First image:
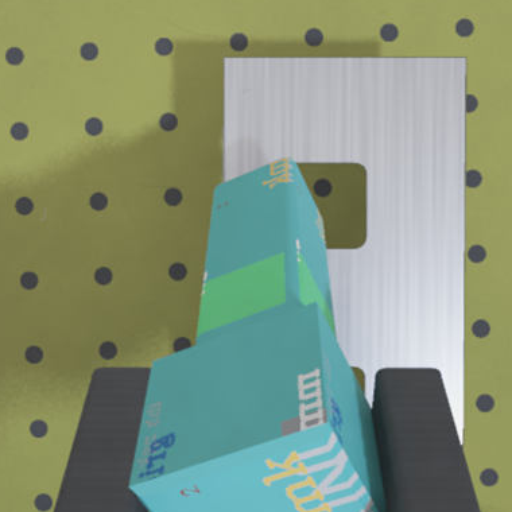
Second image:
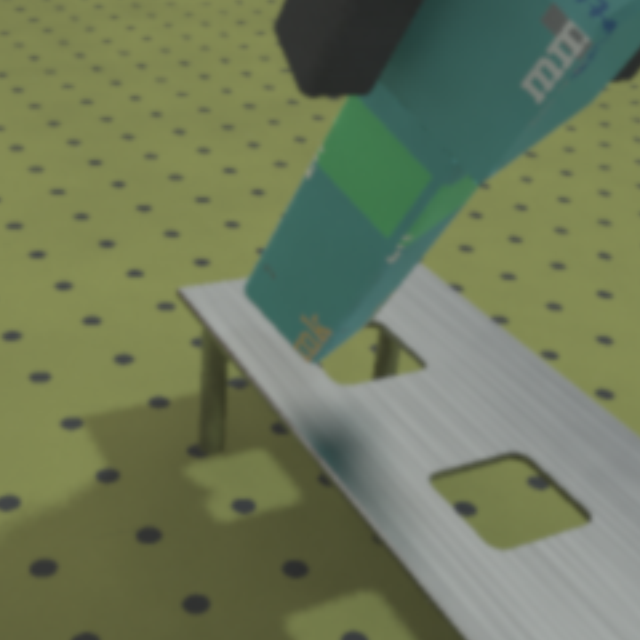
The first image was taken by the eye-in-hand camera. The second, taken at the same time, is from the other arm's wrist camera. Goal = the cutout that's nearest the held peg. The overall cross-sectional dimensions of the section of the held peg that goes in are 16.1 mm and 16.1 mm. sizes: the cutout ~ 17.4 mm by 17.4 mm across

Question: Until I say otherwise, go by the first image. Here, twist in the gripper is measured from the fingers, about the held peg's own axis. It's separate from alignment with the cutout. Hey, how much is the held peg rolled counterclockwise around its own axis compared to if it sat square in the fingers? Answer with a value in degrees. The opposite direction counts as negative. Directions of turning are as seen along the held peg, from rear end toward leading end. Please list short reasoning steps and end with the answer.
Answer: Across its leading end, its midline runs from (230, 222) to (309, 191)
Square in the fingers, that would run from (225, 207) to (312, 207)
So it's rolled about 24° counterclockwise
=> 24

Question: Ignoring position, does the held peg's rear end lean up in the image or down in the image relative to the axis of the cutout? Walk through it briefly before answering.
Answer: Leading end at (269, 207)
50 mm back along its center line: (269, 386)
If it were straight, that would be at (266, 172)
The difference has a component of 214.1 px down in the image
At about 7.84 px/mm, that's 214.1 / 7.84 = 27.3 mm
Its rear end leans asin(27.3 / 50) = 33° that way, so its leading end points up in the image
=> Down

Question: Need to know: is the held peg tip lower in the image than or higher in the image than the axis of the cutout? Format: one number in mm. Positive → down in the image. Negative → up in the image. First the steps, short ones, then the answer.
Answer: Leading end at (269, 207), cutout at (323, 205)
Gap along the axis ≈ 11.6 mm
Pushed straight in, it lands at (269, 211)
Its miss has a component of 6.0 px down in the image
Scale that way ≈ 4.98 px/mm
Offset = 6.0 / 4.98 = 1.2 mm
=> 1.2

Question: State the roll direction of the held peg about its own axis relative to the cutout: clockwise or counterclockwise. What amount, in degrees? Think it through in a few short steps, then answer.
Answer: Across its leading end, its midline runs from (230, 222) to (309, 191)
Matched to the cutout, that would run from (225, 207) to (312, 207)
So it's rolled about 24° counterclockwise
=> Counterclockwise, 24°

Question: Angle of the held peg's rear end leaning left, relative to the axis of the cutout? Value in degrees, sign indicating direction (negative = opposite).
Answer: 0
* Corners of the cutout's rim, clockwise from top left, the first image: (280, 162), (367, 162), (366, 249), (280, 249)
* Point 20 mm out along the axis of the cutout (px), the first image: (330, 196)
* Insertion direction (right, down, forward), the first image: [0.01, -0.02, 1.00]
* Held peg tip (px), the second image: (310, 301)
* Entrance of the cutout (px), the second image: (359, 351)
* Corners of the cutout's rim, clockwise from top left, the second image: (288, 334), (378, 318), (432, 368), (339, 388)
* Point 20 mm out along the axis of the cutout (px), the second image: (374, 239)
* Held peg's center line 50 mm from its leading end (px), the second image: (461, 77)
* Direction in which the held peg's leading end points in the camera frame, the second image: [-0.36, 0.41, 0.84]
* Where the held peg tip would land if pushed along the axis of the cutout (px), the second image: (304, 366)
